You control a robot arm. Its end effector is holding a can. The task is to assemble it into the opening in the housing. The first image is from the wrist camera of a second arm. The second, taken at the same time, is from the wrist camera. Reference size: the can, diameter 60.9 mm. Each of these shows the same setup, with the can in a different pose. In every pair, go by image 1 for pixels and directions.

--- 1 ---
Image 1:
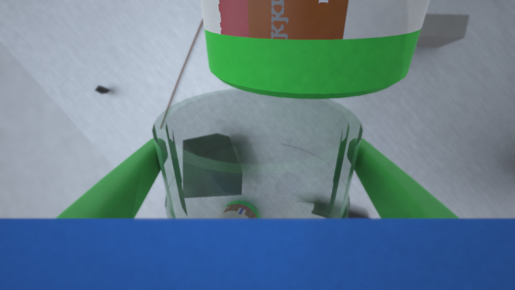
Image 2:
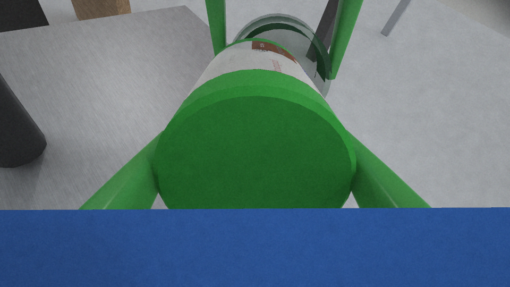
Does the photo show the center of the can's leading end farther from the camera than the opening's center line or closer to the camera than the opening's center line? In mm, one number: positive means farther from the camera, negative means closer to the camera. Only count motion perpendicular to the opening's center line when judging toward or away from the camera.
3
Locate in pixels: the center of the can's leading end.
[302, 67]
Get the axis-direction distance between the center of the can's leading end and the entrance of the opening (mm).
16 mm

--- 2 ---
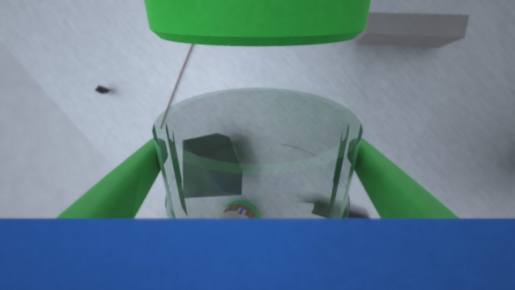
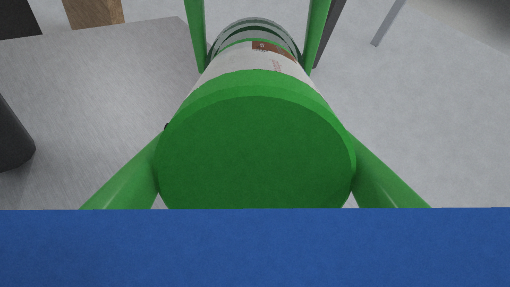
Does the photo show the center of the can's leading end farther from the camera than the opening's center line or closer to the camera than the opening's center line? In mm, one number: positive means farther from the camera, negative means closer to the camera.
0
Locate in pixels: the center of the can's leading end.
[257, 33]
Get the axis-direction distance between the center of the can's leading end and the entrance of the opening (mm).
27 mm

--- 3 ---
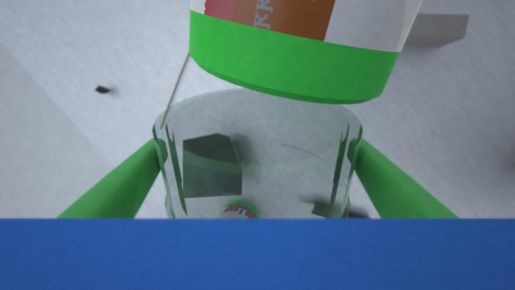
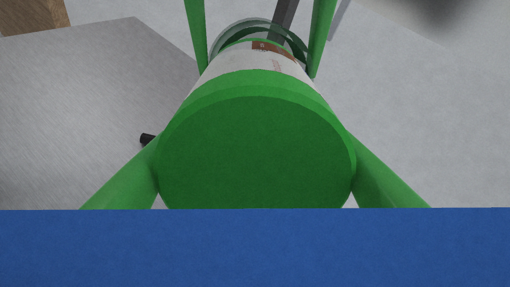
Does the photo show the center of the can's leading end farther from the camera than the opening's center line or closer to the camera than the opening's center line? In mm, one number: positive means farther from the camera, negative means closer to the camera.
1
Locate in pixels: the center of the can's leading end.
[284, 71]
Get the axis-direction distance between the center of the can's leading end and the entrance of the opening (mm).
16 mm

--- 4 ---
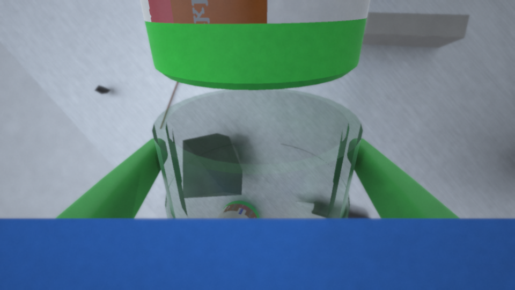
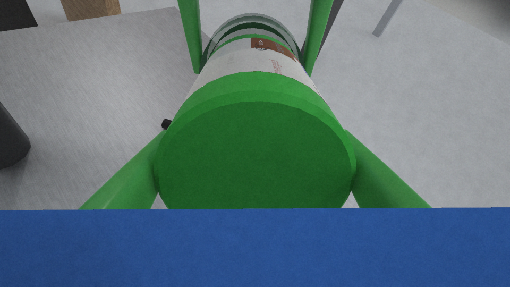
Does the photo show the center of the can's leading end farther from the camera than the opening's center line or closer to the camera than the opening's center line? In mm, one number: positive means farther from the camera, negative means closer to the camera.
-1
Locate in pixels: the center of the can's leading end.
[256, 63]
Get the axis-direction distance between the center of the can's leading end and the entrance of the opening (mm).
18 mm

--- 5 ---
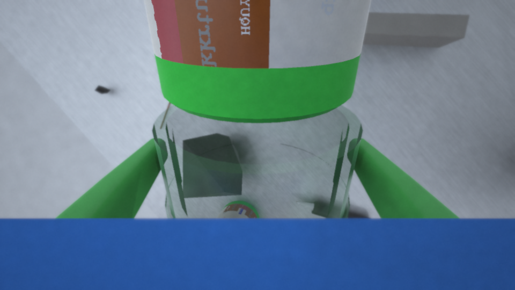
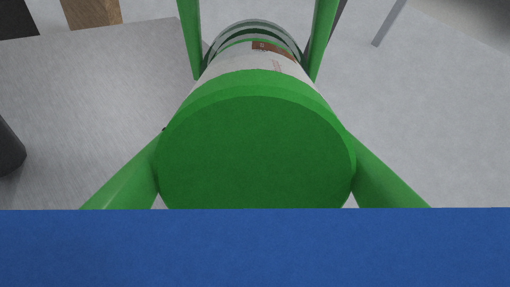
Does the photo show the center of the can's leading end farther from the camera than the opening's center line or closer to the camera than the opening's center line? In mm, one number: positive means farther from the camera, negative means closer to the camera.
0
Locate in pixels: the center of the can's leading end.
[257, 88]
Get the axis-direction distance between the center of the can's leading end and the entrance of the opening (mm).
10 mm
